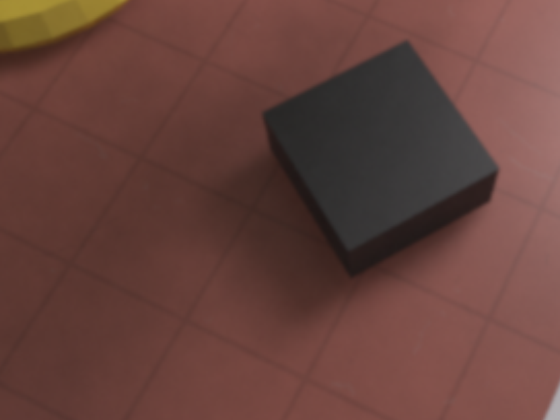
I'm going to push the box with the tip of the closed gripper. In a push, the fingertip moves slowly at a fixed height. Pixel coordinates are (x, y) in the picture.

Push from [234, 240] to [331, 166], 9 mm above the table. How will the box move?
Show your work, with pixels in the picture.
In the picture, it goes mostly right.
The center of mass is at [379, 158]. Projected to the push's height, it's at [379, 166].
The push's line passes above the center of mass.
Pushing right, above the center of mass, turns it clockwise.
Answer: It slides, and turns clockwise by about 10° (seen from above).
